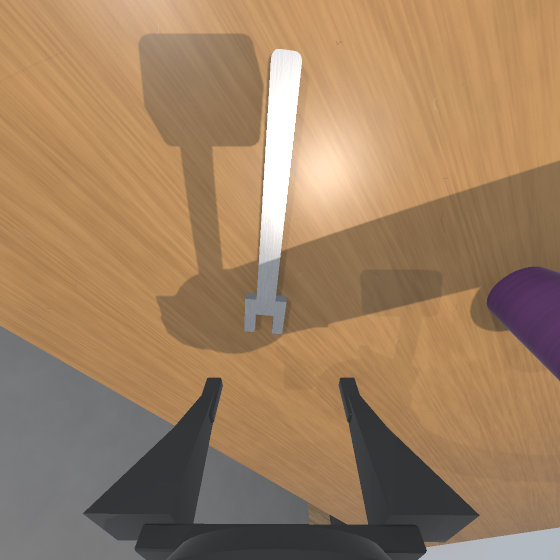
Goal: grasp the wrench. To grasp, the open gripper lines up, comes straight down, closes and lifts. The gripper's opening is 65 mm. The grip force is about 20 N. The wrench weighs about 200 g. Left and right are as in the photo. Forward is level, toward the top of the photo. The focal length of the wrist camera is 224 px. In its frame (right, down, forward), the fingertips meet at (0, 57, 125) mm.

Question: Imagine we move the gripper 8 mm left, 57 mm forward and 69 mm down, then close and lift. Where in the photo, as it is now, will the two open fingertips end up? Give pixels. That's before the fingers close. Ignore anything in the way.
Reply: (223, 240) and (316, 240)

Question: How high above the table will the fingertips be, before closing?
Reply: 3 mm

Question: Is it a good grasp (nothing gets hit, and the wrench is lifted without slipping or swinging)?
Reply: Yes
